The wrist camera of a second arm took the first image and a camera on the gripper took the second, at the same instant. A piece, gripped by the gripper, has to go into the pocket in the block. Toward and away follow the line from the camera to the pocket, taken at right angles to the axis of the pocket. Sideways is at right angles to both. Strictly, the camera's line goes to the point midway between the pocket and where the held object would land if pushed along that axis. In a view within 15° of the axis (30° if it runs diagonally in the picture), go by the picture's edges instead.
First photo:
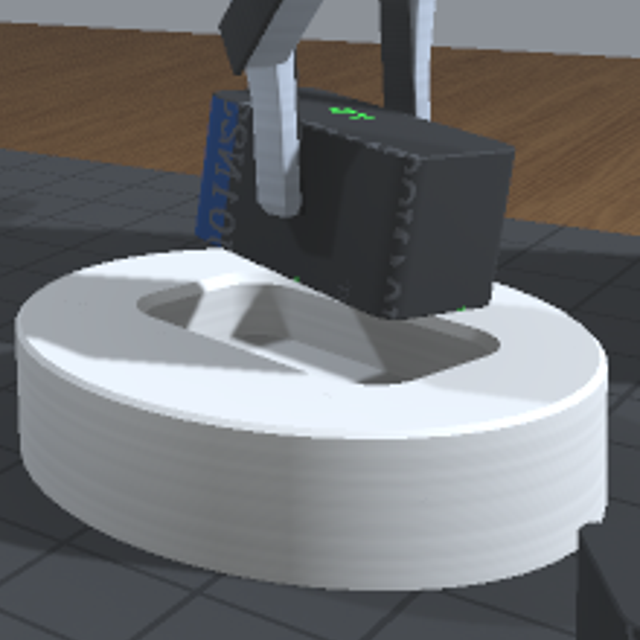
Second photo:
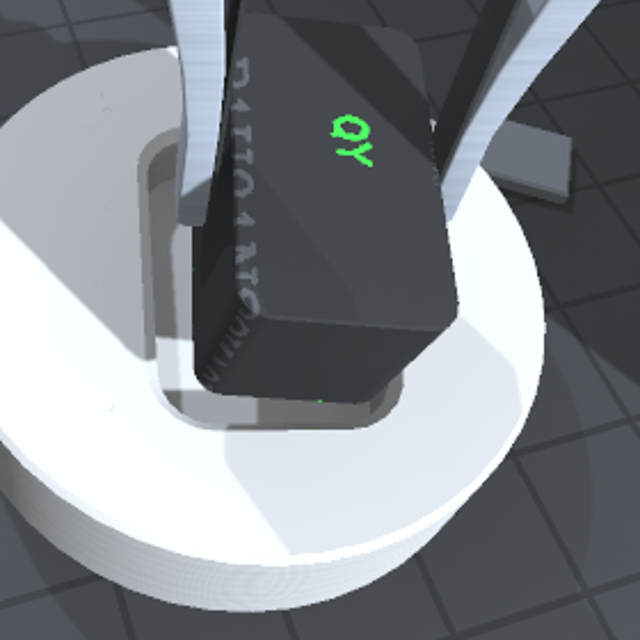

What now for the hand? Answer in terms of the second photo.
Swing the piece's tail end 7° left and 4° away from the camera, pivoting on its leading end. Twist it 3° counterclockwise, as seen from its tail end. Move the piece 5.0 mm away from the camera. Then guide it straight in.
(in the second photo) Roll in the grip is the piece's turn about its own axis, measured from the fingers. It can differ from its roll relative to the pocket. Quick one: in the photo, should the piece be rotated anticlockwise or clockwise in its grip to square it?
It should be rotated anticlockwise in its grip.
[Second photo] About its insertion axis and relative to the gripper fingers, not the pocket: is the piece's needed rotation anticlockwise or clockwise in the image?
anticlockwise
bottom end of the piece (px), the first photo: x=333, y=267
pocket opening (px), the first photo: x=306, y=321
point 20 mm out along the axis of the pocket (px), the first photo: x=305, y=206
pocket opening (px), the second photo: x=262, y=262
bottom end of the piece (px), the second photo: x=280, y=253
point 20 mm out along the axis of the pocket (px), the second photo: x=285, y=182
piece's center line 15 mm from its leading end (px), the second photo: x=311, y=200
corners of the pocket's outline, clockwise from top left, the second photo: x=146, y=133, x=343, y=135, x=401, y=417, x=161, y=419
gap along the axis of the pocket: 10.7 mm
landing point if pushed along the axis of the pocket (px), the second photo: x=267, y=293
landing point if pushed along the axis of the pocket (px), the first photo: x=334, y=330
